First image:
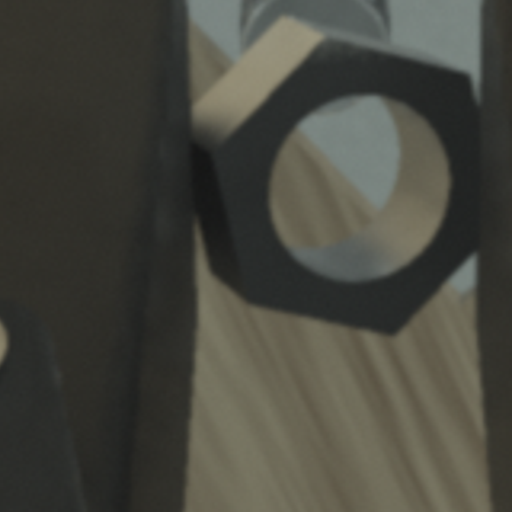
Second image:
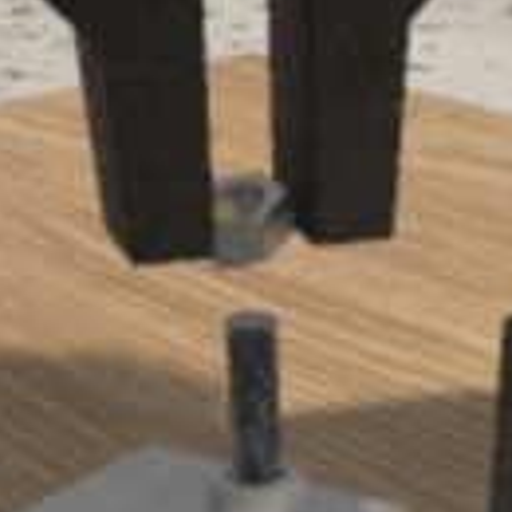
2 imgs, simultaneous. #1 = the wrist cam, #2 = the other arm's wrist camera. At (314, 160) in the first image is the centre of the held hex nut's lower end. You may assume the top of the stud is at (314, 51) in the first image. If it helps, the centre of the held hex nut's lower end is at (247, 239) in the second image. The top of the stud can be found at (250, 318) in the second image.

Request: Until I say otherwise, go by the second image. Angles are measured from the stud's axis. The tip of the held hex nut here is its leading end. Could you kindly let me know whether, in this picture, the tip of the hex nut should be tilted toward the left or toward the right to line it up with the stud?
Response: The tip should be tilted toward the left.
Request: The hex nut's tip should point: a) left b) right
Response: a
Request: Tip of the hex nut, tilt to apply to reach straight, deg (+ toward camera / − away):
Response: 20.5°
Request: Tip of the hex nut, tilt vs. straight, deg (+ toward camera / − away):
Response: -20.5°
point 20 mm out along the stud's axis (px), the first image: (313, 325)
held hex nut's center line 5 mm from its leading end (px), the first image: (359, 188)
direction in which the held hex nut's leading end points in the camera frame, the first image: [-0.29, -0.19, 0.94]
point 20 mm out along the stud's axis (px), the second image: (244, 135)
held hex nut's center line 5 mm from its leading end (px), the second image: (234, 202)
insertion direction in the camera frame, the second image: [0.05, 0.92, 0.39]
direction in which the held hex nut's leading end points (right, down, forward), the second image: [0.31, 0.69, 0.66]
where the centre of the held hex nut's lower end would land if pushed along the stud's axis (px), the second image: (250, 318)
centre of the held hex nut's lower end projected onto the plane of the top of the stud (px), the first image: (314, 51)
